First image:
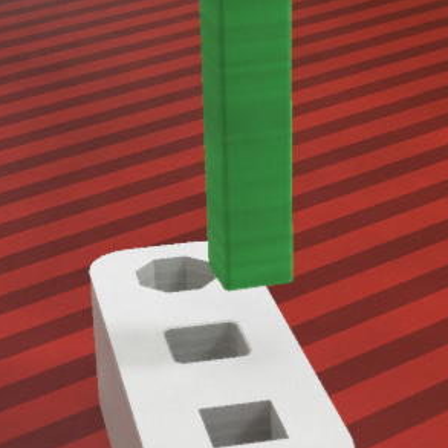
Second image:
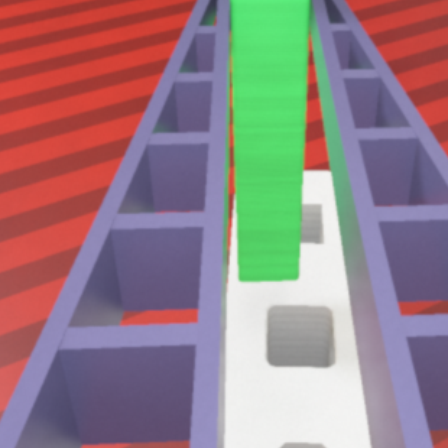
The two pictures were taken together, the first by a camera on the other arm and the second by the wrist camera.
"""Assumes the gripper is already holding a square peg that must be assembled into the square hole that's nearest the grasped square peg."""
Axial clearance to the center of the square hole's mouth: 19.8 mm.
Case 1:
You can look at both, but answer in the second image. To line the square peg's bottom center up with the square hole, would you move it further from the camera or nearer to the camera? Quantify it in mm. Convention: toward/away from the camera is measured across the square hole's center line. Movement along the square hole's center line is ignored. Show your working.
The second image: bottom at (267, 256), square hole at (300, 333)
The first image: bottom at (249, 272), square hole at (206, 340)
Let g be the gap along the axis, d the offset away from the second image's camera, and s the offset to the right in the second image
s ≈ -8.8 mm
In the second image it looks 17.1 mm out along the axis: 0.56 g + 0.83 d + 0.03 s = 17.1
In the first image it looks 14.5 mm out along the axis: 0.88 g - 0.47 d - 0.08 s = 14.5
Solving: g = 19.7 mm, d = 7.6 mm
=> nearer, 7.6 mm
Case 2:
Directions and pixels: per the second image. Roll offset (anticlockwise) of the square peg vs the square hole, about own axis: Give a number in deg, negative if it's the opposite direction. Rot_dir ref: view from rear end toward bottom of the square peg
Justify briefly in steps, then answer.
Across its bottom, its midline runs from (237, 257) to (297, 255)
Matched to the square hole, that would run from (237, 255) to (297, 256)
So it's rolled about 3° anticlockwise
=> 3
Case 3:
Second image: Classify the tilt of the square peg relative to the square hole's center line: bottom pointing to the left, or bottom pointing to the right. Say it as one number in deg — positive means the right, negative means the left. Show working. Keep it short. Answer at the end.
Bottom at (267, 256)
50 mm back along its center line: (268, 99)
If it were straight, that would be at (268, 99)
The difference has a component of 0.0 px to the right
At about 4.61 px/mm, that's 0.0 / 4.61 = 0.0 mm
Its rear end leans asin(0.0 / 50) = 0° that way
=> 0
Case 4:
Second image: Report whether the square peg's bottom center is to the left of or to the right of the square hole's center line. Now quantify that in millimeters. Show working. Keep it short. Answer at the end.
Bottom at (267, 256), square hole at (300, 333)
Gap along the axis ≈ 19.8 mm
Pushed straight in, it lands at (267, 306)
Its miss has a component of 33.7 px to the left
Scale that way ≈ 3.81 px/mm
Offset = 33.7 / 3.81 = 8.8 mm
=> left, 8.8 mm
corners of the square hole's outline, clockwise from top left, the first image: (162, 328), (235, 319), (252, 354), (175, 363)
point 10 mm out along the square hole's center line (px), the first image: (204, 301)
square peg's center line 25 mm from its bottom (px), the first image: (247, 164)
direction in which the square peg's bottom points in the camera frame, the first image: [0.05, 0.90, 0.43]
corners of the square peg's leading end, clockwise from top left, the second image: (237, 233), (295, 231), (299, 280), (237, 282)
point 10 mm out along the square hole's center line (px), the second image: (301, 308)
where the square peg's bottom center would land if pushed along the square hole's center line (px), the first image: (251, 352)
